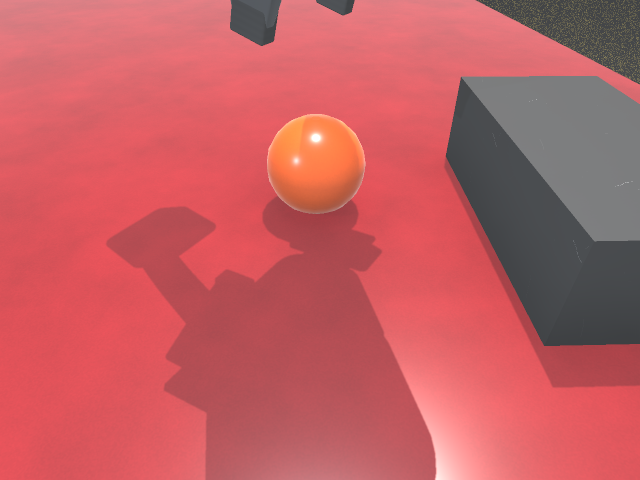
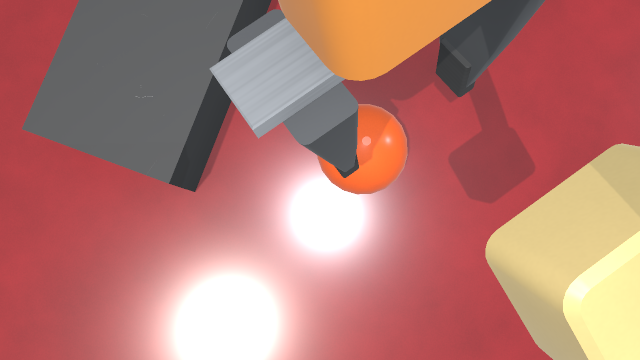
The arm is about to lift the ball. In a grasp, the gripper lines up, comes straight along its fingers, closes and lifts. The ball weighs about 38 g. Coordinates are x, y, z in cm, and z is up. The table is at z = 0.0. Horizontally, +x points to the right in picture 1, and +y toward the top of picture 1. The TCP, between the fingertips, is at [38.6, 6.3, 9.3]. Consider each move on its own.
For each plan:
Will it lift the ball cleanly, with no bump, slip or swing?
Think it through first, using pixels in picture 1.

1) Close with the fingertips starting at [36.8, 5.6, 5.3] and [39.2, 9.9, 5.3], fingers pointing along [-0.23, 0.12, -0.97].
Open fingertips: [258, 119] and [312, 85]
Their height above the table: 5.3 cm
Way in: clear.
Between the pads: nothing. They close 0.7 cm short of it.
Answer: No

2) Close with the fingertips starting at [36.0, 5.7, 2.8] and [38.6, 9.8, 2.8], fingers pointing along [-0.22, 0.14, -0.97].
Open fingertips: [245, 168] and [303, 131]
Their height above the table: 2.8 cm
Way in: clear.
The fingers overlap it by 2.0 cm from their tips.
They meet a corner or a slope.
That's too steep for friction to hold.
Answer: No
